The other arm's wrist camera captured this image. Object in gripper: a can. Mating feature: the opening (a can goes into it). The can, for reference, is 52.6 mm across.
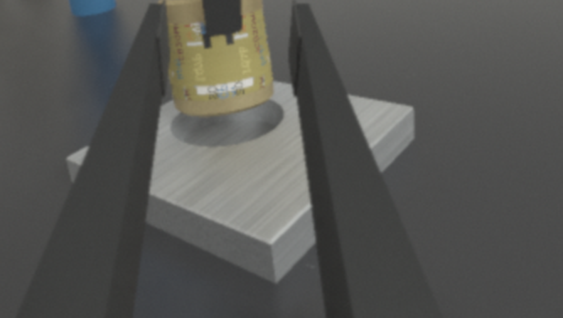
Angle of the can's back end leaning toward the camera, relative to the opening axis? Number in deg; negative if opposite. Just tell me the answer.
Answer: -8

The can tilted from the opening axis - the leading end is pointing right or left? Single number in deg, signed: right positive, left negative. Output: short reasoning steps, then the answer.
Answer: Leading end at [224, 101]
30 mm back along its center line: [216, 45]
If it were straight, that would be at [217, 47]
The difference has a component of 0.4 px left
At about 1.96 px/mm, that's 0.4 / 1.96 = 0.2 mm
Its back end leans asin(0.2 / 30) = 0° that way
Final answer: 0

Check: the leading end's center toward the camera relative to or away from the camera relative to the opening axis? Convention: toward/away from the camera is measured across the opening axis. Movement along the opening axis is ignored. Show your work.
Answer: Leading end at [224, 101], opening at [227, 118]
Gap along the axis ≈ 5.9 mm
Pushed straight in, it lands at [226, 111]
Its miss has a component of 7.1 px away from the camera
Scale that way ≈ 0.82 px/mm
Offset = 7.1 / 0.82 = 8.7 mm
Final answer: Away

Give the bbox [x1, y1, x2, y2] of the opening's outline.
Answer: [170, 94, 284, 146]

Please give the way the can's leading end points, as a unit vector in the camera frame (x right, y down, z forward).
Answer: [0.15, 0.97, 0.18]

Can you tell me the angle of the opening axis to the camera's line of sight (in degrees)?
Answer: 65 deg
